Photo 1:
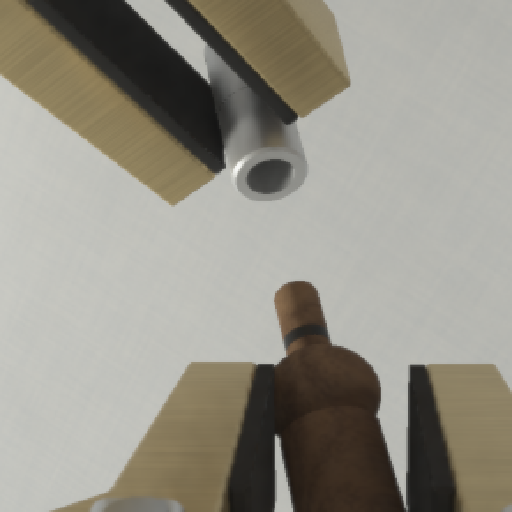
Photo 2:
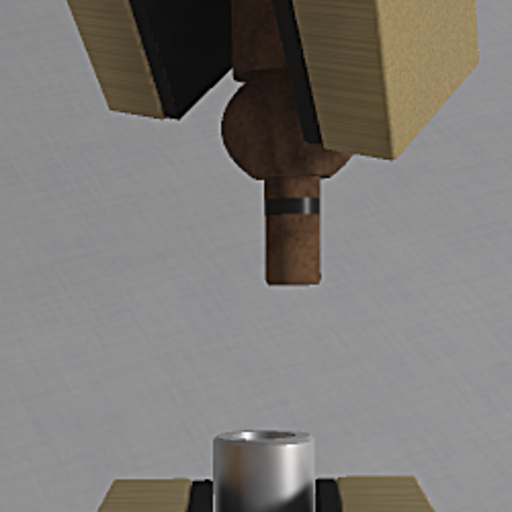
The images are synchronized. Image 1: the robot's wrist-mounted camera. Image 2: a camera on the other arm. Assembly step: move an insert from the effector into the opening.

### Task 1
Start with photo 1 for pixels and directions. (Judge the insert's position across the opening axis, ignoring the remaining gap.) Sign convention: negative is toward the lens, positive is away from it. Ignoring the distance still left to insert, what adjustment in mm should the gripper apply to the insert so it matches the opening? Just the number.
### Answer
-5.7
